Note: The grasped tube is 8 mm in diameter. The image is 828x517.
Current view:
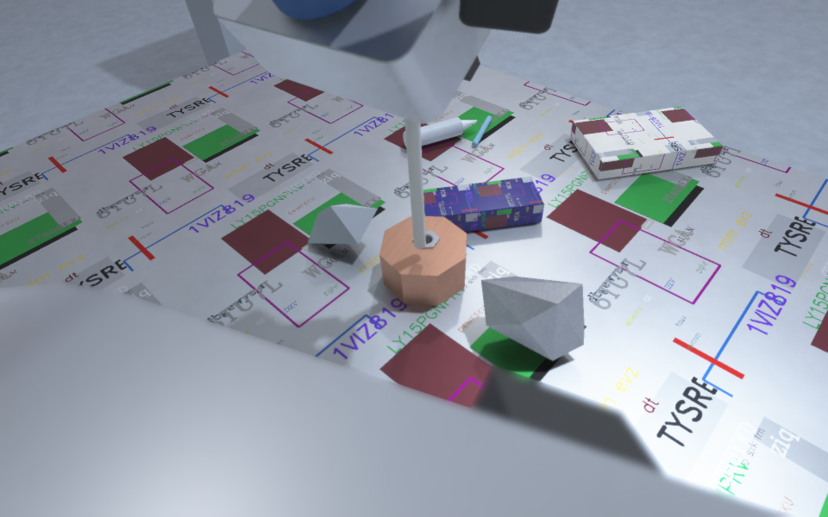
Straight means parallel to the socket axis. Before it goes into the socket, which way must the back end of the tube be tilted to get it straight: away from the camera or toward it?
The back end must be tilted 2.3° away from the camera.

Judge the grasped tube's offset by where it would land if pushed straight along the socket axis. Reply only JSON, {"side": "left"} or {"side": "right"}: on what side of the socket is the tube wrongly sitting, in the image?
{"side": "left"}

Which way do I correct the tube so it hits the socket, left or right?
right

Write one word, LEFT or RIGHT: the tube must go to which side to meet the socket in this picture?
RIGHT

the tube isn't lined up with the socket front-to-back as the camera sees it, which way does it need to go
back, away from the camera
